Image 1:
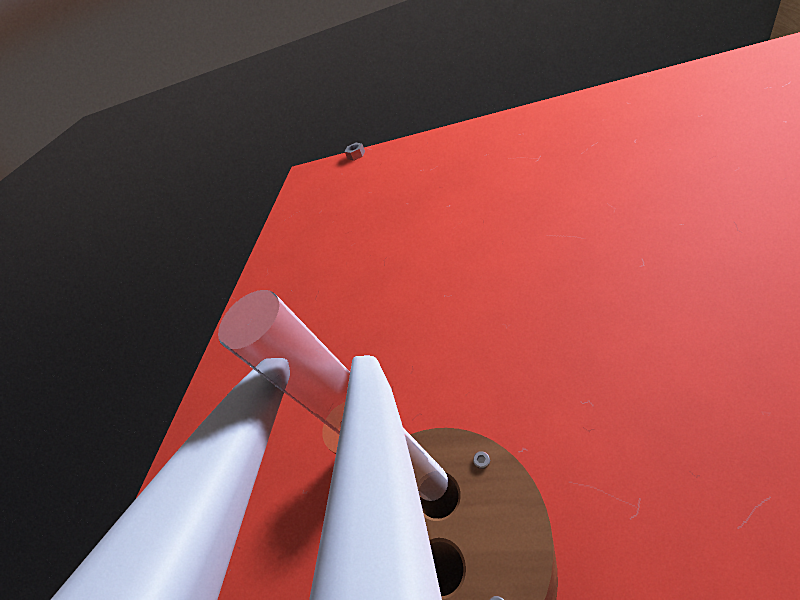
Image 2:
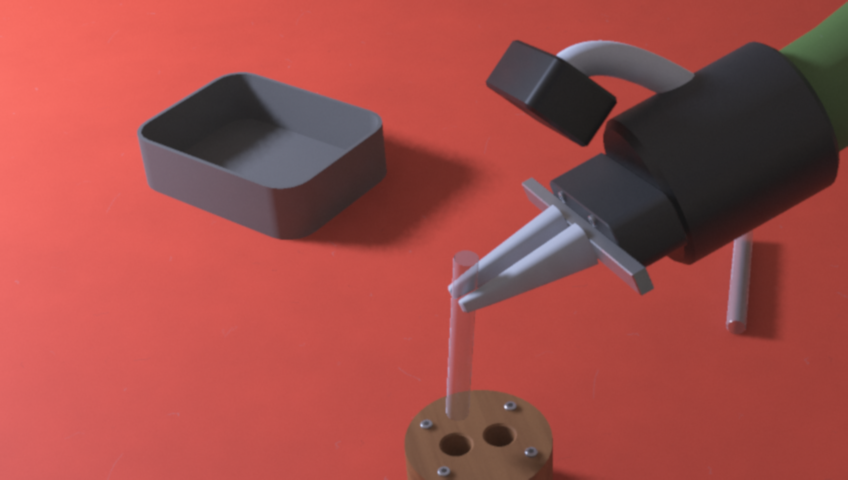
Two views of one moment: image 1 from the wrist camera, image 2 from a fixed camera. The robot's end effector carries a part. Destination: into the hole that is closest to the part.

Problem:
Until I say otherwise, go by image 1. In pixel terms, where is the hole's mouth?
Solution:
[437, 495]

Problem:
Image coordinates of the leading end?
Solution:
[432, 483]

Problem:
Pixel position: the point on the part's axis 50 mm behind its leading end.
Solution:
[357, 416]

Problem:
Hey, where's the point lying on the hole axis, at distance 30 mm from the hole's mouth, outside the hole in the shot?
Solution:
[410, 457]

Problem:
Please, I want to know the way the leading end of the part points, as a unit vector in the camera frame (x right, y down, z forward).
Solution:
[0.36, 0.59, 0.72]

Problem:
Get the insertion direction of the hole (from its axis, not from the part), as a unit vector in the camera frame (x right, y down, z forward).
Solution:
[0.30, 0.66, 0.69]

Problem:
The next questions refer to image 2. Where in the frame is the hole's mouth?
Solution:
[456, 444]

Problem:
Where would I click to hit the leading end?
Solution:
[457, 413]

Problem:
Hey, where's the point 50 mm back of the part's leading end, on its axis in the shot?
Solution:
[462, 326]

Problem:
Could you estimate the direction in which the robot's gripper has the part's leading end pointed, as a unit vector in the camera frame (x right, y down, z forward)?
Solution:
[-0.03, 0.79, 0.61]

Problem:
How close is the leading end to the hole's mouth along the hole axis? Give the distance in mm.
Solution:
16 mm

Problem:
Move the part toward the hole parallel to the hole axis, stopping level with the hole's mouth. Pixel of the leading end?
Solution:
[459, 440]

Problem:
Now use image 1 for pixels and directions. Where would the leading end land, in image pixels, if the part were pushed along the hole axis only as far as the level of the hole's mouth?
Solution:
[444, 500]

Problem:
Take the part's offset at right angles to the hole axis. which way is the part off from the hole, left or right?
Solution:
right

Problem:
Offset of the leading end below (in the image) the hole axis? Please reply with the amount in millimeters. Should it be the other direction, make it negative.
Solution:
2

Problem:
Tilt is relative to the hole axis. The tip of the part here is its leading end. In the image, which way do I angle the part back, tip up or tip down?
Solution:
Tip down

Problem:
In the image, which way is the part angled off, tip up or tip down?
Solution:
Tip up

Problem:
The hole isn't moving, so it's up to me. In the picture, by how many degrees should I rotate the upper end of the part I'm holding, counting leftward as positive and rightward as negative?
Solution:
-4°

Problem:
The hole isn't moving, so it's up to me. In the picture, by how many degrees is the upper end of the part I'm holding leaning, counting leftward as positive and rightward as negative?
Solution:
4°
